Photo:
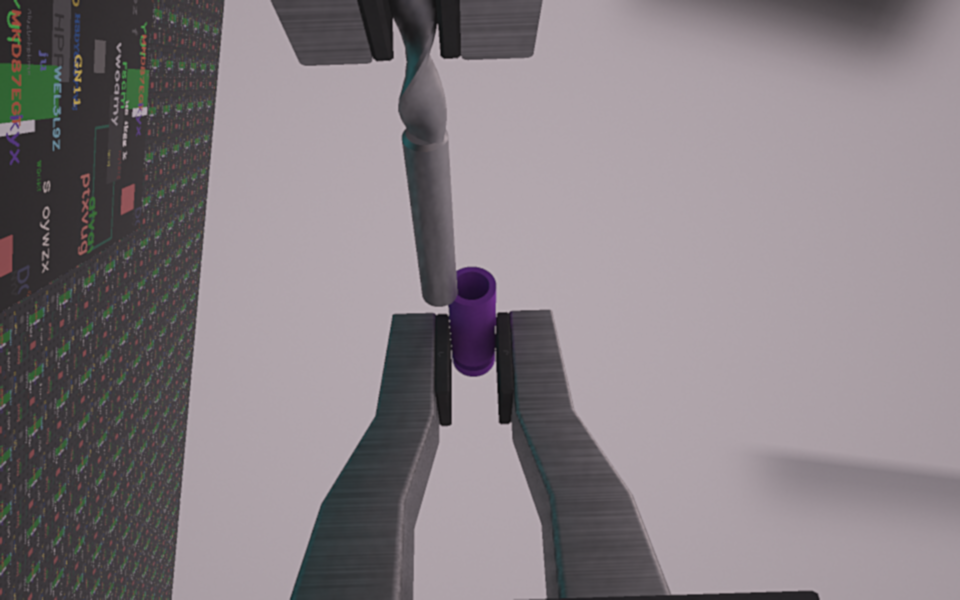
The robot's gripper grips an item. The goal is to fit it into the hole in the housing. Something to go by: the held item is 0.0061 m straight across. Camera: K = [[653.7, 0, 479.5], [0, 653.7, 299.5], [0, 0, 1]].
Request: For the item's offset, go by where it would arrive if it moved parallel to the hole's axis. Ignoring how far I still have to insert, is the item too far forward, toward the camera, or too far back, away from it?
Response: It's too far forward.

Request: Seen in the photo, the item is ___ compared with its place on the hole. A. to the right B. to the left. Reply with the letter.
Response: B

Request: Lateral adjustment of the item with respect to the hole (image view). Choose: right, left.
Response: Right
